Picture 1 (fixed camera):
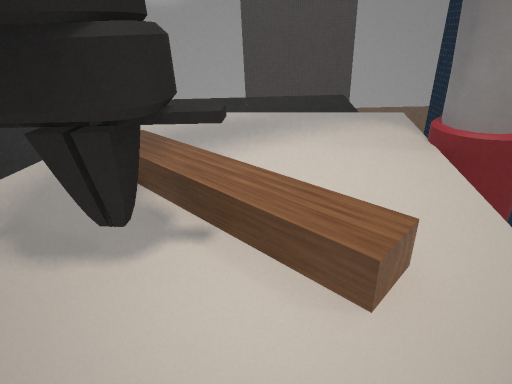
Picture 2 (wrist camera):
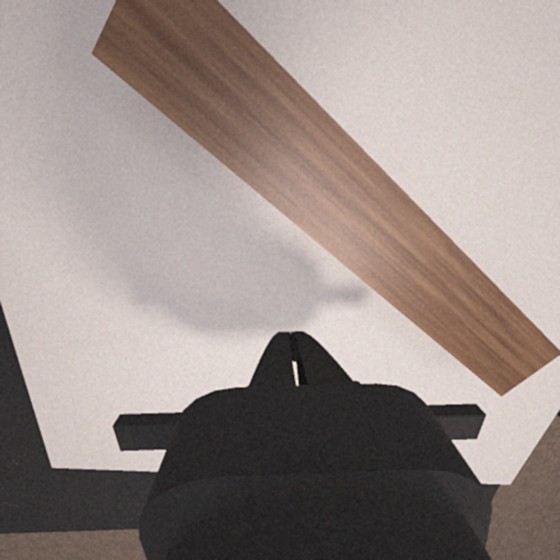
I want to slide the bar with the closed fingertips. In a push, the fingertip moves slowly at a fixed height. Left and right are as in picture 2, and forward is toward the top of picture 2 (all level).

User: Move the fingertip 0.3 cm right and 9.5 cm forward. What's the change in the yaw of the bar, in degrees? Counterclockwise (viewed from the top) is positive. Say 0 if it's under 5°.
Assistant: -14

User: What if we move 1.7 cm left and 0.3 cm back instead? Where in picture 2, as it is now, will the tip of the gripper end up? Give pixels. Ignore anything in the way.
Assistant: (261, 340)

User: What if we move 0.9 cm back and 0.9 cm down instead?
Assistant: (289, 340)

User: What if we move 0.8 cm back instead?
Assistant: (290, 347)
